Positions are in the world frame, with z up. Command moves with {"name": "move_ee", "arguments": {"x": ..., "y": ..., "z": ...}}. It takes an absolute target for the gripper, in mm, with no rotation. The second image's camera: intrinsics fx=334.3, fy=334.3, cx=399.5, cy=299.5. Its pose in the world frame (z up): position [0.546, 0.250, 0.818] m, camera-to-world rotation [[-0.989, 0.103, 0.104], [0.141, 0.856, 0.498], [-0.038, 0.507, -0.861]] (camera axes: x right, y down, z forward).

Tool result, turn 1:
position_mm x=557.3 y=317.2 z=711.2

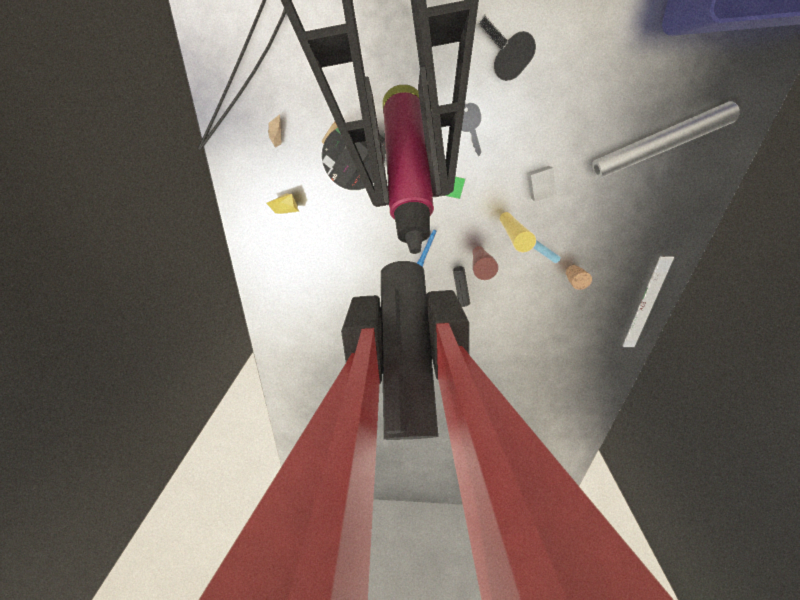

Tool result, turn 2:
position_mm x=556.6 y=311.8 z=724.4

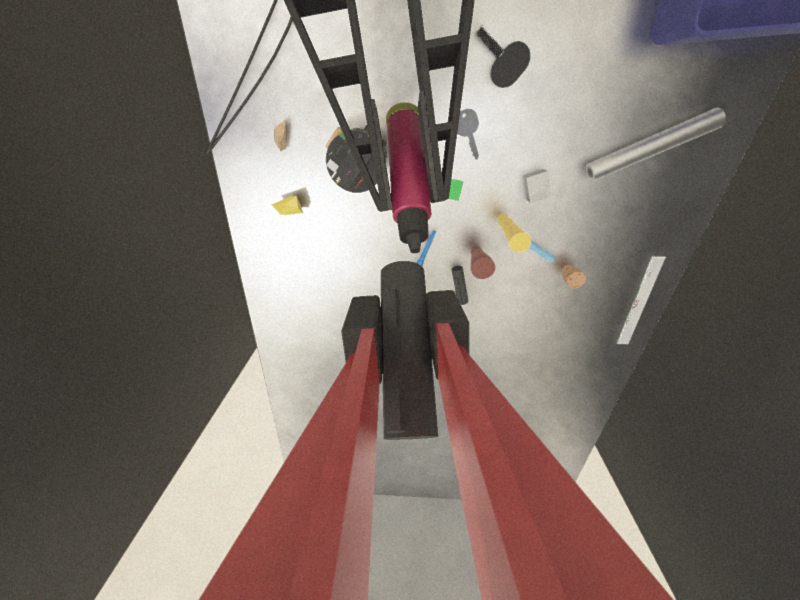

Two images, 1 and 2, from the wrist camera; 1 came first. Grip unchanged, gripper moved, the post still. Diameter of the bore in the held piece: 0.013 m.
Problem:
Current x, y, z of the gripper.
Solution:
x=556.6 y=311.8 z=724.4
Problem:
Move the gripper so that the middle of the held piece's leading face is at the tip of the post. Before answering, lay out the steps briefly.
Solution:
Now at x=556.6 y=311.8 z=724.4
Move by x=-5.0 y=-4.6 z=-6.0
x: 556.6 - 5.0 = 551.6
y: 311.8 - 4.6 = 307.2
z: 724.4 - 6.0 = 718.4
Answer: {"name": "move_ee", "arguments": {"x": 551.6, "y": 307.2, "z": 718.4}}
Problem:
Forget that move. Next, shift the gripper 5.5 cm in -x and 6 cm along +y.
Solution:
{"name": "move_ee", "arguments": {"x": 501.6, "y": 371.8, "z": 724.4}}
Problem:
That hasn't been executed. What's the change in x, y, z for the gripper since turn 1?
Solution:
x=-0.7 y=-5.4 z=13.2
